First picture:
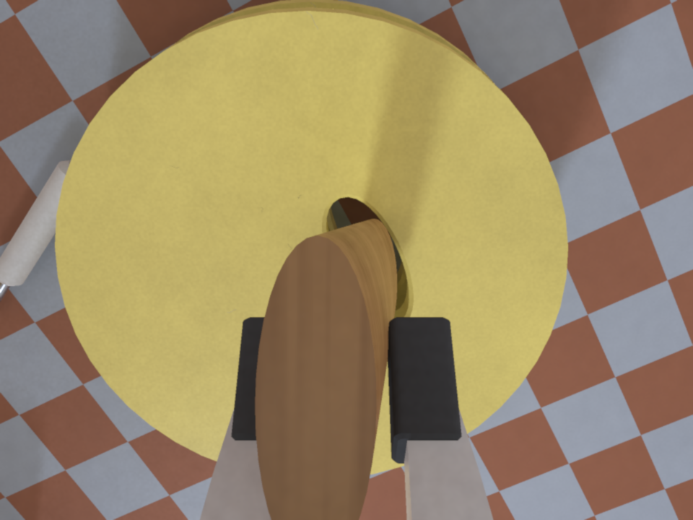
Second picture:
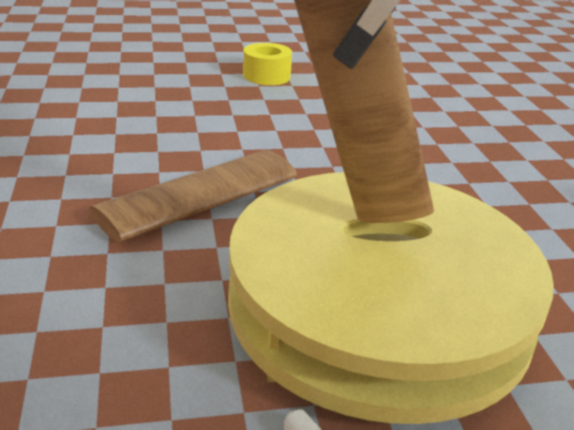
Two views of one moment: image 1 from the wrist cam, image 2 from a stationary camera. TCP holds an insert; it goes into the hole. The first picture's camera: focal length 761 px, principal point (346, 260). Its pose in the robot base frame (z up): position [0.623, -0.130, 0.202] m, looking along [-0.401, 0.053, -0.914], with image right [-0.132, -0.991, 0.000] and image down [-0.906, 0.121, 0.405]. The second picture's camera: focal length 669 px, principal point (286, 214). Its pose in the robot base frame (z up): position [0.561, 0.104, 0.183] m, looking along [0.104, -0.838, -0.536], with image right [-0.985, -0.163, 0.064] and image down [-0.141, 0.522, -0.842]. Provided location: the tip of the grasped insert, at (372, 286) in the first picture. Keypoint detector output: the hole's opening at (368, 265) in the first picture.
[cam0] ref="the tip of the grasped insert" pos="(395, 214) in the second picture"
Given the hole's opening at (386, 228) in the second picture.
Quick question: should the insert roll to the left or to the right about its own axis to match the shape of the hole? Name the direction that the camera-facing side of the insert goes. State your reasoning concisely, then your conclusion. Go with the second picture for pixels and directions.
Across its leading end, its midline runs from (358, 217) to (433, 211)
Matched to the hole, that would run from (358, 225) to (432, 203)
So it's rolled about 22° to the left
Final answer: right
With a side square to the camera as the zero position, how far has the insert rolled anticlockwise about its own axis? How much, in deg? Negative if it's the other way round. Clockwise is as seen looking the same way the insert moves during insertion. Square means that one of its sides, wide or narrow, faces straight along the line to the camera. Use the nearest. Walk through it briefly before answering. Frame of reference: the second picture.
Across its leading end, its midline runs from (358, 217) to (433, 211)
Square to the camera, that would run from (357, 223) to (432, 205)
So it's rolled about 17° clockwise
Final answer: -17
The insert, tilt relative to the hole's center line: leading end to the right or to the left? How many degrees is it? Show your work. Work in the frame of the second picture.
Leading end at (395, 214)
50 mm back along its center line: (366, 101)
If it were straight, that would be at (416, 96)
The difference has a component of 48.4 px to the left
At about 2.81 px/mm, that's 48.4 / 2.81 = 17.2 mm
Its rear end leans asin(17.2 / 50) = 20° that way, so its leading end points to the right
Final answer: 20° right
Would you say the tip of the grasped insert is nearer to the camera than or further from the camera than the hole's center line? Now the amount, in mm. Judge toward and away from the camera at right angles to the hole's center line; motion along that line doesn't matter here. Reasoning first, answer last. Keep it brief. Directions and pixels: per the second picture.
The second picture: leading end at (395, 214), hole at (386, 228)
The first picture: leading end at (372, 286), hole at (368, 265)
Let g be the gap along the axis, d the offset away from the second picture's camera, and s the offset to the right in the second picture
s ≈ 2.3 mm
In the second picture it looks 6.3 mm out along the axis: 0.84 g + 0.54 d = 6.3
In the first picture it looks 0.6 mm across the axis (right is positive): 1.0 d = 0.6
Solving: g = 7.1 mm, d = 0.6 mm
Final answer: 0.6 mm further
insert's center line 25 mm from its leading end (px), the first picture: (366, 299)
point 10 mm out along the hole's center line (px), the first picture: (369, 283)
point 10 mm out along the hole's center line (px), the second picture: (390, 207)
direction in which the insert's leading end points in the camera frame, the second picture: [0.29, 0.82, 0.50]
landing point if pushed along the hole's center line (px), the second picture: (392, 229)
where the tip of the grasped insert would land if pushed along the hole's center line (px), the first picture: (371, 273)
